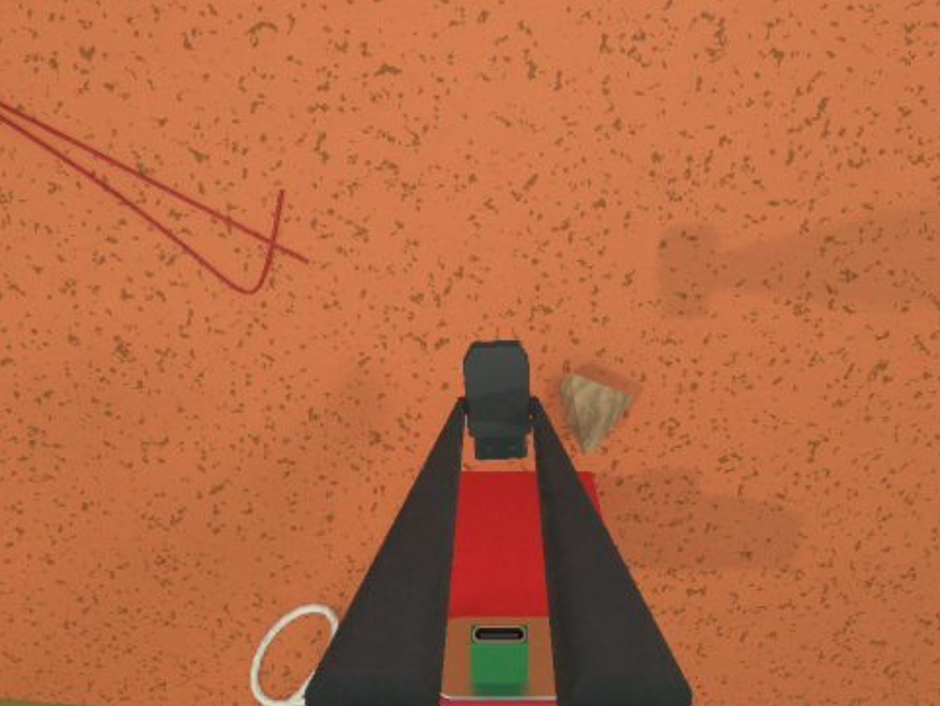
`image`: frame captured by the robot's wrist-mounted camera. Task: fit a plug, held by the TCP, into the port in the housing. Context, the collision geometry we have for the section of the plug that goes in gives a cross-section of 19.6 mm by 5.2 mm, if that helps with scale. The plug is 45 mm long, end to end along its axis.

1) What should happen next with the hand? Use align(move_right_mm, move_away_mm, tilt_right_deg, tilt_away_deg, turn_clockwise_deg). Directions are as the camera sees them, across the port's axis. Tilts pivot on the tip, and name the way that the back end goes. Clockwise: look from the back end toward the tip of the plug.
align(-0.7, -2.4, 3, 0, 0)
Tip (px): (501, 455)
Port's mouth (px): (499, 634)
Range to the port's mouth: 26.9 cm
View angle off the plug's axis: 54°
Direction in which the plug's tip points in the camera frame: [0.05, 0.95, 0.30]
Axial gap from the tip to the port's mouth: 85.3 mm
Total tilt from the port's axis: 3°
